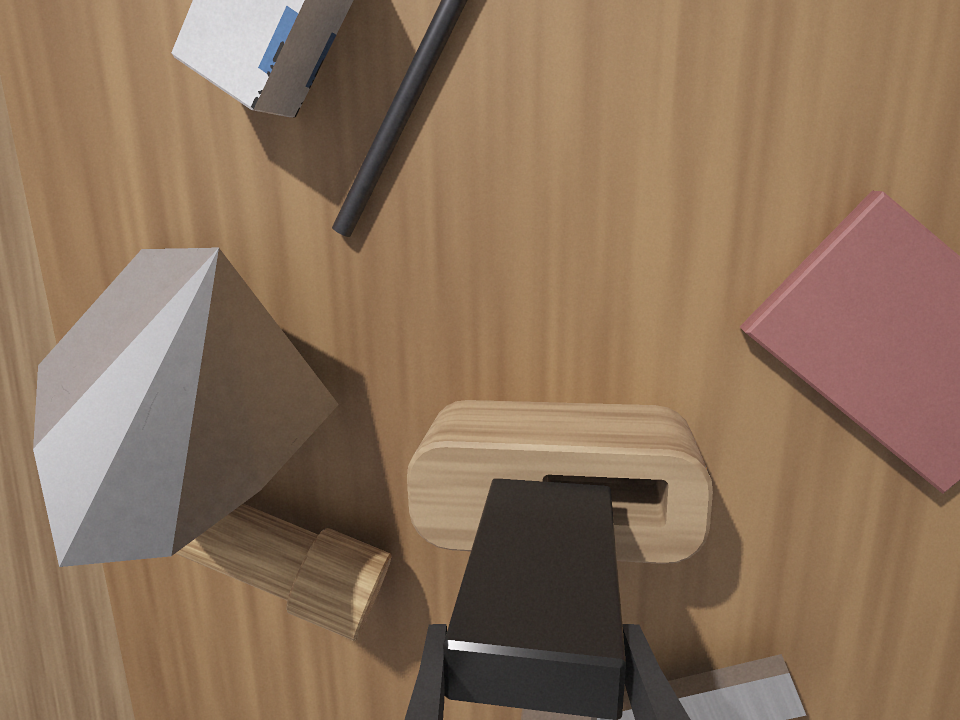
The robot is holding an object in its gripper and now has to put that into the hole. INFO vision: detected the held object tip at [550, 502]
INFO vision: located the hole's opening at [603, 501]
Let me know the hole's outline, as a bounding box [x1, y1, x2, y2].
[542, 474, 668, 527]
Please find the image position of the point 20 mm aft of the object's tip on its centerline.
[543, 563]
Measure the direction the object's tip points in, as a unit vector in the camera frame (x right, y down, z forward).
[0.16, -0.28, 0.95]
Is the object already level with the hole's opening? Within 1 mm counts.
yes
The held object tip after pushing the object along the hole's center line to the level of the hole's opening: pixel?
[550, 501]
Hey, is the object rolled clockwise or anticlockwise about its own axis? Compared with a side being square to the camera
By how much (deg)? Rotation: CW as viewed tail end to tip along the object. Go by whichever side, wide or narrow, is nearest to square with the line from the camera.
4 degrees anticlockwise
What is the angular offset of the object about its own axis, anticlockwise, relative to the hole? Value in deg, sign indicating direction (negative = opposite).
-1
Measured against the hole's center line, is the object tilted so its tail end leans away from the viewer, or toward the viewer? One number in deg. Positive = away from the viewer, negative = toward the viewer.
0
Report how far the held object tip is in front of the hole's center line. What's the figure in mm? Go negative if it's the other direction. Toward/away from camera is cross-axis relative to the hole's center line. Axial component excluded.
-0.7
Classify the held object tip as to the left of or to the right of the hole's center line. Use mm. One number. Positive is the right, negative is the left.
-10.1
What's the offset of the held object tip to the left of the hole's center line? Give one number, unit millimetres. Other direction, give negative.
10.1
